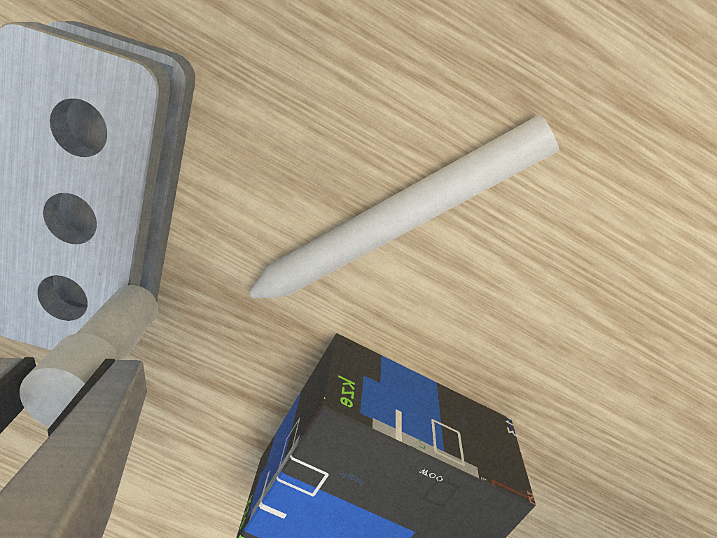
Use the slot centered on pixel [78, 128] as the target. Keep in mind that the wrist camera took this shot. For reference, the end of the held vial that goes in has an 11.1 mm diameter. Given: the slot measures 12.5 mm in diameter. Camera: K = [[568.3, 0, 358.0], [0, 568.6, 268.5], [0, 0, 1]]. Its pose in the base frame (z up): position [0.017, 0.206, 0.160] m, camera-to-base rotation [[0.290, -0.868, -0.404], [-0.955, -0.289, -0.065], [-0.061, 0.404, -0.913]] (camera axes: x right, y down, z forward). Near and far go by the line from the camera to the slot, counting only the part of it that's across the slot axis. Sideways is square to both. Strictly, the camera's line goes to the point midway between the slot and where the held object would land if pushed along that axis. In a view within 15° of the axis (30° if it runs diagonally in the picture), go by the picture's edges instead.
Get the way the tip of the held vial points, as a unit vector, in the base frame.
[-0.03, 0.04, -1.00]
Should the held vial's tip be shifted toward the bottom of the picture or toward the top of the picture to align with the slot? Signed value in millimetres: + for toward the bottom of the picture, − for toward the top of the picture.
-38.4
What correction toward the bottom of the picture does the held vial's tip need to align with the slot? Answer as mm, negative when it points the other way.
-38.4
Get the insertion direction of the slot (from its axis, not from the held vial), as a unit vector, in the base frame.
[0.00, 0.00, -1.00]
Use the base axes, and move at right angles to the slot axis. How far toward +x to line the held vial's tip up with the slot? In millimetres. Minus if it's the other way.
38.4
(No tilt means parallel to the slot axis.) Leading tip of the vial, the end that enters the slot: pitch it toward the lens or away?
Toward the lens
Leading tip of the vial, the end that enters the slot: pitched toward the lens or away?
Away
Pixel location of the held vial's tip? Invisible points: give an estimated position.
x=136, y=304
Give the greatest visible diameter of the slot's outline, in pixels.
64
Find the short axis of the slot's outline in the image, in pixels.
51
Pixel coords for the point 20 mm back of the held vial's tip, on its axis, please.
x=101, y=346
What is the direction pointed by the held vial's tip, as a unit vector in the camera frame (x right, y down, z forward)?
[0.01, -0.39, 0.92]
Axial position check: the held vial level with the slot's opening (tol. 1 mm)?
Yes
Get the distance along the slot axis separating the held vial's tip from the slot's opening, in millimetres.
0.4
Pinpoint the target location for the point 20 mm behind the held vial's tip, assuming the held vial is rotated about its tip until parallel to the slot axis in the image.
x=97, y=347
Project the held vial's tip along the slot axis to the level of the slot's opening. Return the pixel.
x=137, y=303
